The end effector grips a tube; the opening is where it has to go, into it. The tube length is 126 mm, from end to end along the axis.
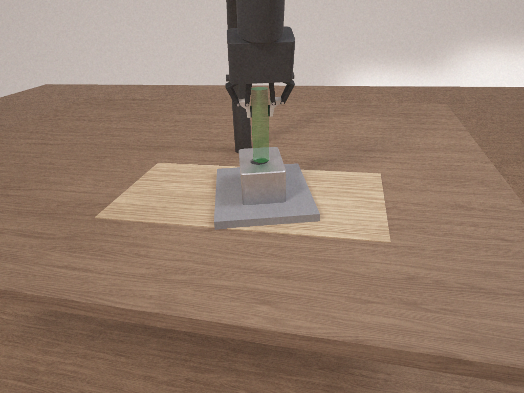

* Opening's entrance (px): [259, 161]
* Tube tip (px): [261, 160]
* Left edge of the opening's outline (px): [250, 161]
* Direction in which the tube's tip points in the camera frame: [0.03, 0.89, 0.45]
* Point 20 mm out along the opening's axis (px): [258, 150]
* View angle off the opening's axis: 68°
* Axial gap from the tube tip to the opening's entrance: 1.5 mm
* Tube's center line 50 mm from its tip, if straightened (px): [260, 133]
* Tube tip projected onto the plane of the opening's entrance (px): [261, 160]

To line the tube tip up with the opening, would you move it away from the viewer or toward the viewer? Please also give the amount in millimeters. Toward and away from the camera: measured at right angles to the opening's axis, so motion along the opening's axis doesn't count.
Unclear from this view: probably between 5.0 mm toward and 15.0 mm away. A closer look or another angle would help.
